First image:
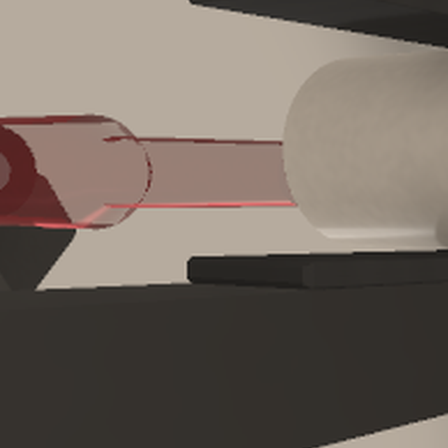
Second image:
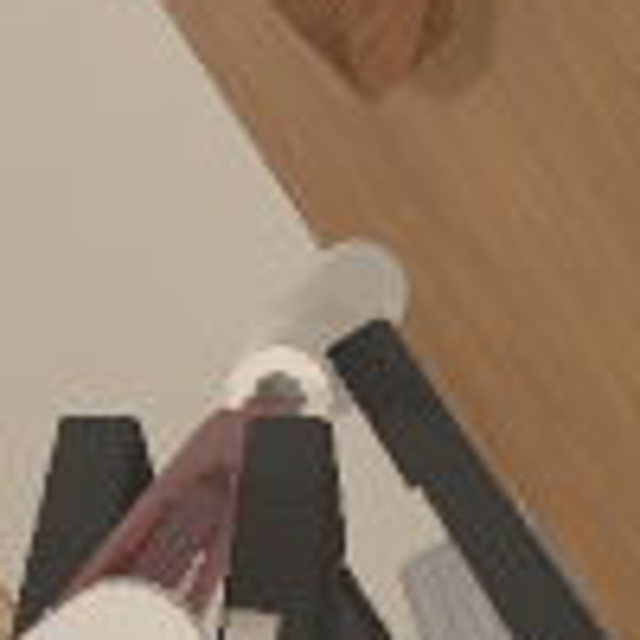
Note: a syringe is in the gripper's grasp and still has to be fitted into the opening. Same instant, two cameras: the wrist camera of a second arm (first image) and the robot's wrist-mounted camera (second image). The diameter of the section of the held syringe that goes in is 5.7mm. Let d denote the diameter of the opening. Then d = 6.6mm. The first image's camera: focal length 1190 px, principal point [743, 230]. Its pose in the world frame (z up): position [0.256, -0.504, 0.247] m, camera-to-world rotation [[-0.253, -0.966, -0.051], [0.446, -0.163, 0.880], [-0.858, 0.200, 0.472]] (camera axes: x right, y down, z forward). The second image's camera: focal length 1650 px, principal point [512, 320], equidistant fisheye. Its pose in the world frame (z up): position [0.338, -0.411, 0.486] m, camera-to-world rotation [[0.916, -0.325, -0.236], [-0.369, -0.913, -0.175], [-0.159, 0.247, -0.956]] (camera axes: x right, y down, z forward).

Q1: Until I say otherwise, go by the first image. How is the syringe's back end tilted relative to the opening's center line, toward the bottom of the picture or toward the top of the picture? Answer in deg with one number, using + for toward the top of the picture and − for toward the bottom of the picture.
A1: 1
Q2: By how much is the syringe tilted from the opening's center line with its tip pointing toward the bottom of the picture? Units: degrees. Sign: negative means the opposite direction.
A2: 1
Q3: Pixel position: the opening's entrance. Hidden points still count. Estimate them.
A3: [361, 152]
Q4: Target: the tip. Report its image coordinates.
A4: [304, 174]
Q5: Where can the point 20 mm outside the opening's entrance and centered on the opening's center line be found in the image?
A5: [174, 157]
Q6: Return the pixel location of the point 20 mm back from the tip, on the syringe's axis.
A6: [129, 172]
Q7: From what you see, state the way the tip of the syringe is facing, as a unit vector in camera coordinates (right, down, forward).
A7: [0.87, 0.03, -0.49]
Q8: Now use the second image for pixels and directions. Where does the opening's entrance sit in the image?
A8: [278, 399]
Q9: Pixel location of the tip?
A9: [261, 412]
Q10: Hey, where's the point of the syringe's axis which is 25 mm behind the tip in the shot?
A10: [232, 456]
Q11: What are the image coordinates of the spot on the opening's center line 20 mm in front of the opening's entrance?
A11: [255, 431]
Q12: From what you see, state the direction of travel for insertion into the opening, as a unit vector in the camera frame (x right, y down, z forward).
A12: [-0.02, -0.12, 0.99]
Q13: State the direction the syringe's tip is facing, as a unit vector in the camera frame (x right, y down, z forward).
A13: [-0.03, -0.12, 0.99]
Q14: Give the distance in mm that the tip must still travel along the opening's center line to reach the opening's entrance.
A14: 5.8 mm
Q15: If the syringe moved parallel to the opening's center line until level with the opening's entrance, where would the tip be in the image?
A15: [267, 403]
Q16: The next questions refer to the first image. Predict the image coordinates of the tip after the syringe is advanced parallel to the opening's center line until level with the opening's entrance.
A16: [363, 173]
